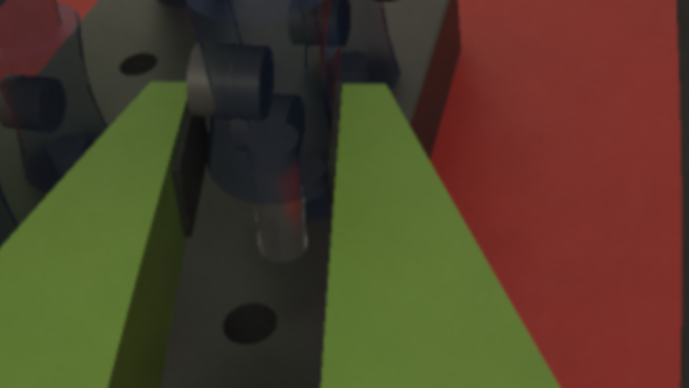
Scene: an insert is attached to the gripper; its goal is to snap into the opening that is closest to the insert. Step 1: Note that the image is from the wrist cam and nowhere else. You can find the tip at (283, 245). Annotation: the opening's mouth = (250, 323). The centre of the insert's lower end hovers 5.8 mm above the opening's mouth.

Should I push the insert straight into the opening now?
No. Tilt the insert's top 4.5 degrees to the left and 3.6 degrees further from the camera, pivoting on its tip. Shift the insert 7 mm to the left and 6 mm nearer to the camera. Then slide it straight in.
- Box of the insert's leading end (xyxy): [259, 228, 307, 263]
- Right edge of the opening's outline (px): (276, 317)
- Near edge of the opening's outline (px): (254, 343)
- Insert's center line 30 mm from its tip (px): (264, 56)
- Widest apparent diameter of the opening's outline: 55 px
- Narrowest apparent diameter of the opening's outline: 40 px
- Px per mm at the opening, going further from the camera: 5.8
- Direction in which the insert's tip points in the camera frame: [0.00, 0.84, 0.54]
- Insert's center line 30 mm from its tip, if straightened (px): (240, 51)
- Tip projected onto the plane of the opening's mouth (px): (290, 276)
